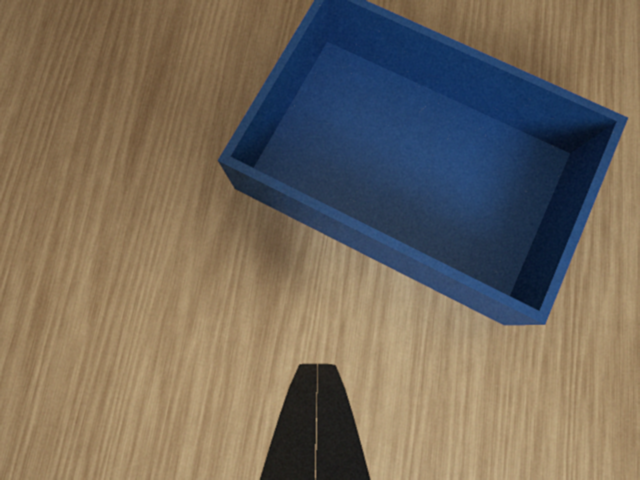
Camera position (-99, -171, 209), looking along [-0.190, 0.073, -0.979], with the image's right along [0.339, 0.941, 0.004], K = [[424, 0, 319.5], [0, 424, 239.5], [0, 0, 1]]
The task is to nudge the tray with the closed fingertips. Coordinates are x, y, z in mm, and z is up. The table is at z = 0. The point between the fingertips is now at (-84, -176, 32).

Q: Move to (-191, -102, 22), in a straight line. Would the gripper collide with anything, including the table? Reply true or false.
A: true
